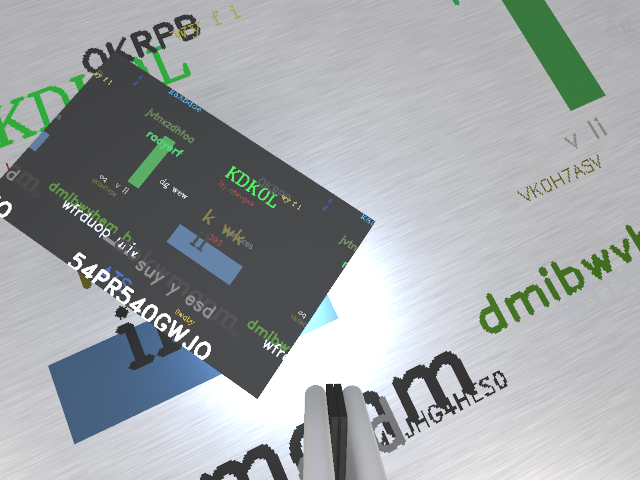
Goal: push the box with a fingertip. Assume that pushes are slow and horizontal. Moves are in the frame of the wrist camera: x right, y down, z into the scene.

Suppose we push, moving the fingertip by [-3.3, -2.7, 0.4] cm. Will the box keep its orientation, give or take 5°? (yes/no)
no

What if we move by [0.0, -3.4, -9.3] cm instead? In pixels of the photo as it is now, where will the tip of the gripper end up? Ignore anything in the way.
[363, 477]
